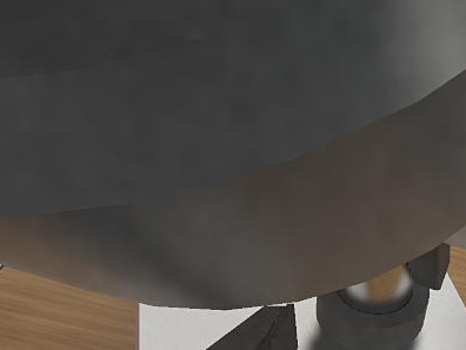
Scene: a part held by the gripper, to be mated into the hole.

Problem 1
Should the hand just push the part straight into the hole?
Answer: Yes. It's lined up and straight, so guide it straight in.

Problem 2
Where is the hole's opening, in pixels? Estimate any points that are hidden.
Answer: [374, 286]

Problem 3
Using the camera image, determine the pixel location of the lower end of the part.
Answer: [374, 286]

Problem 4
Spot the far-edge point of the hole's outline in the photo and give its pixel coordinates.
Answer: [378, 261]

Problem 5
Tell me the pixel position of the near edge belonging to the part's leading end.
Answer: [370, 313]

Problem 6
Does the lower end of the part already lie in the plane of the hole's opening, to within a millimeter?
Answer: Yes

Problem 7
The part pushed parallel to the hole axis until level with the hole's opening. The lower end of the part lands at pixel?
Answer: [374, 286]
